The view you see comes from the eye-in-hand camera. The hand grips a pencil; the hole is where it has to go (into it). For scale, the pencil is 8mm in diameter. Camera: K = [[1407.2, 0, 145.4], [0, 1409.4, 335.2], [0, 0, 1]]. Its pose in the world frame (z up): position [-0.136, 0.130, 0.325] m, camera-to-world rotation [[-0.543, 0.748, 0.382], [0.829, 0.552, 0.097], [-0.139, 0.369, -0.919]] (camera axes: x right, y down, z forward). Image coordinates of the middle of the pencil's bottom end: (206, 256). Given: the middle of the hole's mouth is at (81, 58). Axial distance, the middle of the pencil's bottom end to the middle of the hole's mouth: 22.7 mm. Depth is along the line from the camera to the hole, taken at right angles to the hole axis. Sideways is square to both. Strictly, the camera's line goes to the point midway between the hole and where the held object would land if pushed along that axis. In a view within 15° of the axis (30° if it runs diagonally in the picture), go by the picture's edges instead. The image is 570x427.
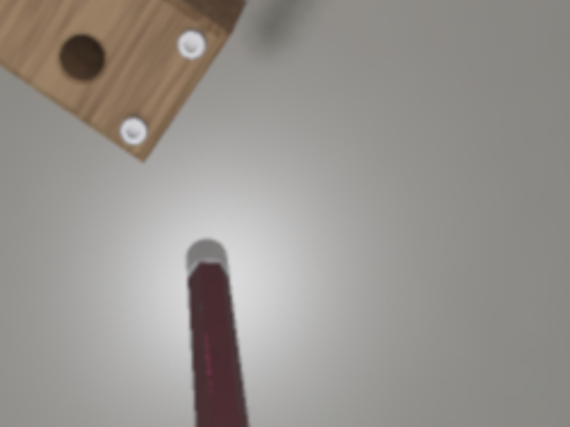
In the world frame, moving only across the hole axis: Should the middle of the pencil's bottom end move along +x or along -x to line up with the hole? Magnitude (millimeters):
-x, 12 mm

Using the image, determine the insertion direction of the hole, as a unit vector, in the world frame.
[0.00, 0.00, -1.00]

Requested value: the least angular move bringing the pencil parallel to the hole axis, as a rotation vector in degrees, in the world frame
[7, 3, 0]

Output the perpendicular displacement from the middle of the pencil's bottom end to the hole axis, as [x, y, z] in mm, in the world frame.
[-12.4, -41.6, 0.0]

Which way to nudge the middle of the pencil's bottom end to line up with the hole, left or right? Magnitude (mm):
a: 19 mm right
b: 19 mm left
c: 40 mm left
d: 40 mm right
c

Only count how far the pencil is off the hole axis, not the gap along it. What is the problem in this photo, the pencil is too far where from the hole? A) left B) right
B

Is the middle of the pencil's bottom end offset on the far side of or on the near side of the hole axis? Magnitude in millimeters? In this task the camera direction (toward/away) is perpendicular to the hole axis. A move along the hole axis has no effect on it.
far side, 16 mm

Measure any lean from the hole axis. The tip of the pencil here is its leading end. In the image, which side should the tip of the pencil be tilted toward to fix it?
Right
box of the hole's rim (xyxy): [58, 34, 104, 81]
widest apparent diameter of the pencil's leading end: 31 px
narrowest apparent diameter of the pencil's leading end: 29 px
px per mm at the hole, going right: 5.0
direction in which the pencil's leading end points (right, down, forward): [0.01, -0.40, 0.92]
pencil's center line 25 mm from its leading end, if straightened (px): (192, 301)
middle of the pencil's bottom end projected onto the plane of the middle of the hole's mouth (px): (217, 221)
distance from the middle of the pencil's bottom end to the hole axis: 43 mm
